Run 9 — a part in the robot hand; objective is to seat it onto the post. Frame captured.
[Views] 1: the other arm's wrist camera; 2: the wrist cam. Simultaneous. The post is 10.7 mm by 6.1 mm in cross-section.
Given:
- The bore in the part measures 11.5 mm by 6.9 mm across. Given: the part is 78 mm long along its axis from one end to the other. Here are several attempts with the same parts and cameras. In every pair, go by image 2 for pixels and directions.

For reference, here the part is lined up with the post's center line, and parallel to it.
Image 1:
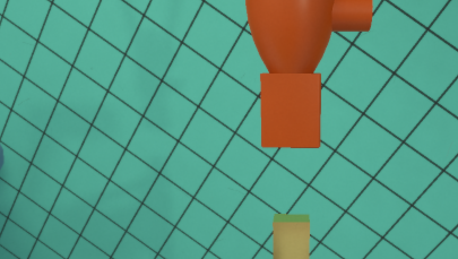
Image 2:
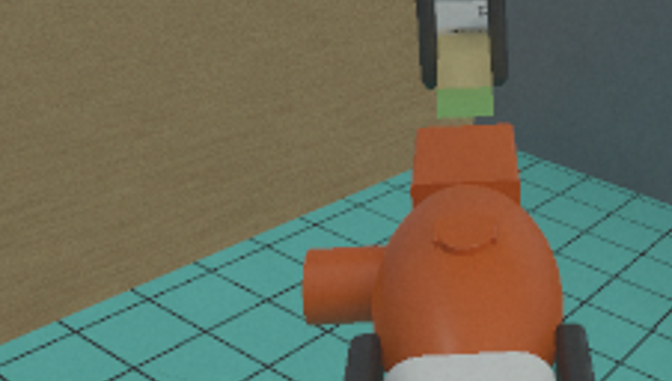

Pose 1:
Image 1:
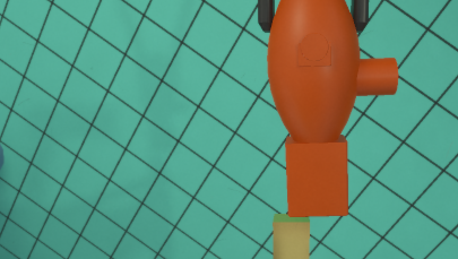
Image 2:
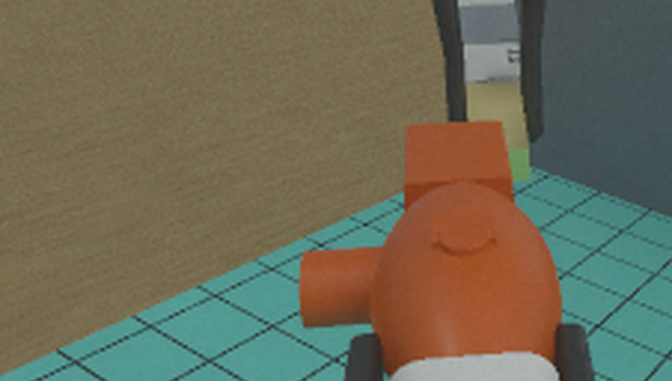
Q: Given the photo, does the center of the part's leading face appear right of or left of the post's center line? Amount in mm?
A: left, 7.4 mm
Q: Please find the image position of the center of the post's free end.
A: (499, 166)

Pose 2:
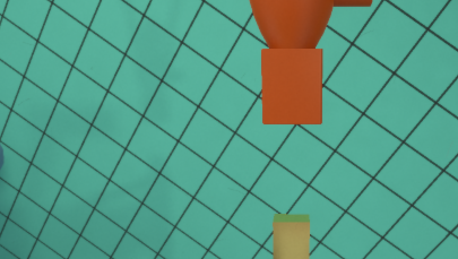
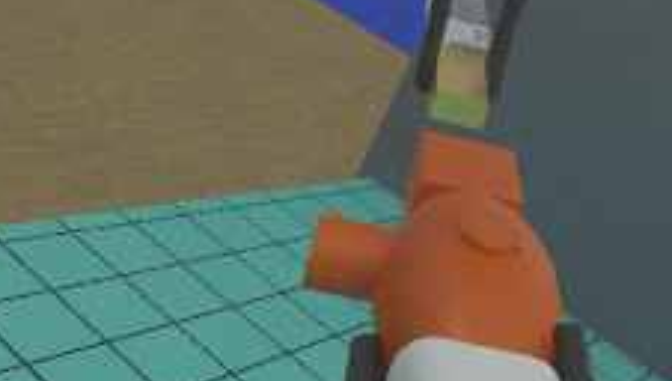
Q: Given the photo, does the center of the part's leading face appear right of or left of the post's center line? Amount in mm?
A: left, 0.4 mm
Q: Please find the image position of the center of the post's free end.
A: (459, 110)

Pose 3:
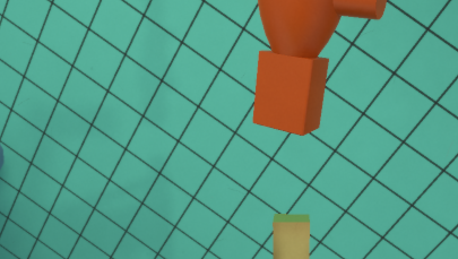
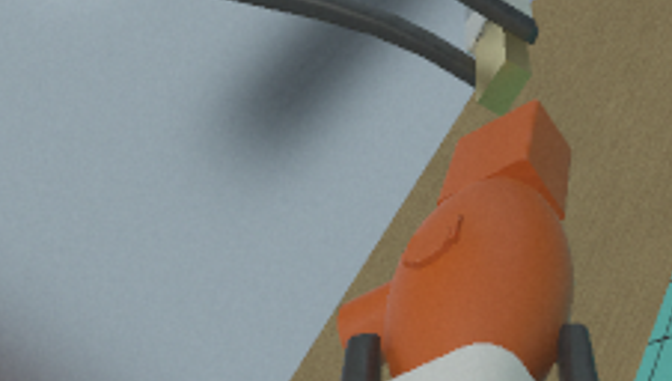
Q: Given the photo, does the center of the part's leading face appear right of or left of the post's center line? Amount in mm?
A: right, 0.8 mm
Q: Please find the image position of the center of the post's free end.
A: (504, 88)
